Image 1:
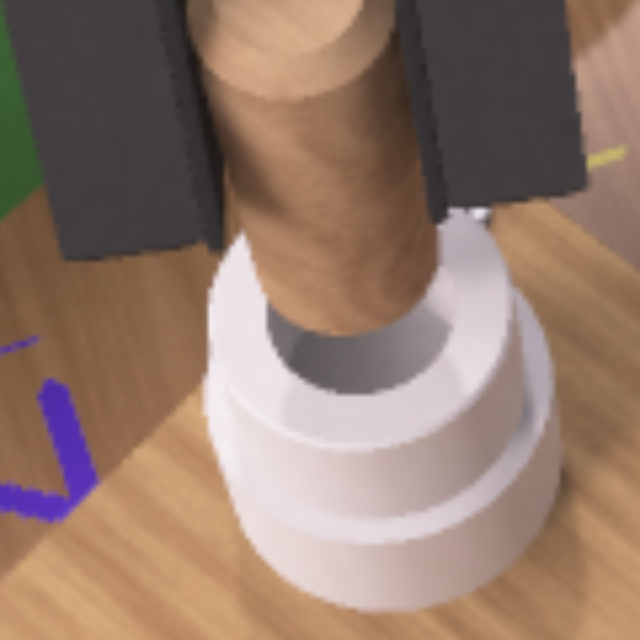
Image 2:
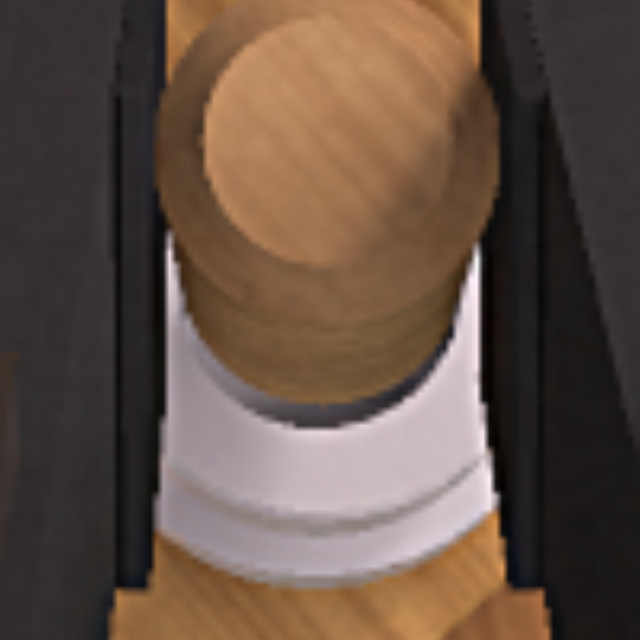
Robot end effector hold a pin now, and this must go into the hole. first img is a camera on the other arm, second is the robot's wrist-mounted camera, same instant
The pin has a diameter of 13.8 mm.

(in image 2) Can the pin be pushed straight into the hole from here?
Yes. It's lined up and straight, so push it straight in.

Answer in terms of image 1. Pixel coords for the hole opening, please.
(360, 309)

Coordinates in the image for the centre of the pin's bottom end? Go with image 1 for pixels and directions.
(350, 264)

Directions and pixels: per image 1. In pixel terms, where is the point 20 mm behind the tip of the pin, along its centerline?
(319, 127)

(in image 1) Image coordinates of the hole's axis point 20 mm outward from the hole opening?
(330, 178)

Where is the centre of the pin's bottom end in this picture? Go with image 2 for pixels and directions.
(320, 263)

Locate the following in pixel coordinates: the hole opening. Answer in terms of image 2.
(318, 281)

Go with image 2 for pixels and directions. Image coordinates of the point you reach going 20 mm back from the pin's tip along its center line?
(324, 204)

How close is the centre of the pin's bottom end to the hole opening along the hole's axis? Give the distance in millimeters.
7.1 mm

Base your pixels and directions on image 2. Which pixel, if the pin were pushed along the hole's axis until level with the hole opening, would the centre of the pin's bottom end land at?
(319, 281)

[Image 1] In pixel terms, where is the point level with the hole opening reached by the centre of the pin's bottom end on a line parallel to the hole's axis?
(360, 309)
